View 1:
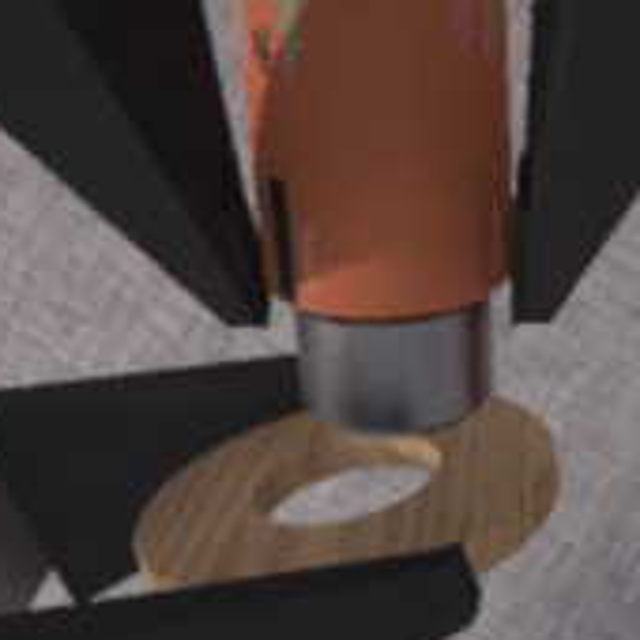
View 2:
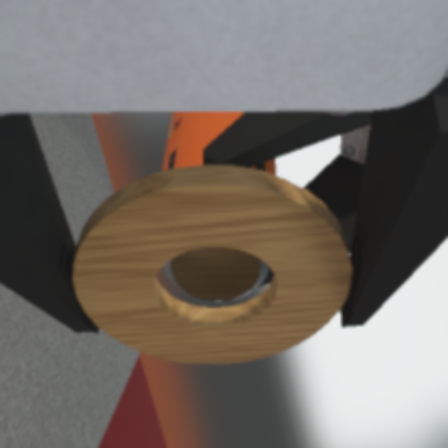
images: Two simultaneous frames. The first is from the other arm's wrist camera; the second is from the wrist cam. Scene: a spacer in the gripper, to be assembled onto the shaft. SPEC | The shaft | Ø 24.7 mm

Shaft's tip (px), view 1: [400, 402]
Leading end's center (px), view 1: [345, 476]
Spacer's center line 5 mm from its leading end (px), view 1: [354, 509]
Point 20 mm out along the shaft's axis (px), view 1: [410, 536]
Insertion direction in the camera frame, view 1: [-0.04, -0.93, -0.36]
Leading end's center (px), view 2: [215, 270]
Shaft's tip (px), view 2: [215, 268]
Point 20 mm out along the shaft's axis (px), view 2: [213, 330]
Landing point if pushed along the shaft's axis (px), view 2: [217, 240]
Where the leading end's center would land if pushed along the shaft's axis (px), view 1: [339, 406]

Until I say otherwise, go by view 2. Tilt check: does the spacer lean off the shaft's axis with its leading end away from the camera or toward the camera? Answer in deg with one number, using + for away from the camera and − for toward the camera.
-8

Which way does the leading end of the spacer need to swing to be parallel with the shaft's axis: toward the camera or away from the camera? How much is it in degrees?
Away, 8°

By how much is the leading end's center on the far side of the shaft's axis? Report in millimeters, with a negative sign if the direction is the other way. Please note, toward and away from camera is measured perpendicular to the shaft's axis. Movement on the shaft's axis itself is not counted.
-7.8

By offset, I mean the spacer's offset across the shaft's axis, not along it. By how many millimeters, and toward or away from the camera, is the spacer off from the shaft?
7.8 mm toward the camera.

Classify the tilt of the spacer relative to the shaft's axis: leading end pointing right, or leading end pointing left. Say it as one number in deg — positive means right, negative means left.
-3

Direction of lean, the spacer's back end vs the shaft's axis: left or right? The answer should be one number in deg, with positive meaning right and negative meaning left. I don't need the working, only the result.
3

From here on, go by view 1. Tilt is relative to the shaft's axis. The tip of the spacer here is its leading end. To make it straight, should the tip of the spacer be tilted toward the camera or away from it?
The tip should be tilted 4° toward the camera.

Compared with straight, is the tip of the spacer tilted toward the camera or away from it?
The tip is tilted 4° away from the camera.

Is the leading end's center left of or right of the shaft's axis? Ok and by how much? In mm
Left, 7.8 mm

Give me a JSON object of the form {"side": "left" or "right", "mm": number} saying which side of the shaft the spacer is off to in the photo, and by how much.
{"side": "left", "mm": 7.8}
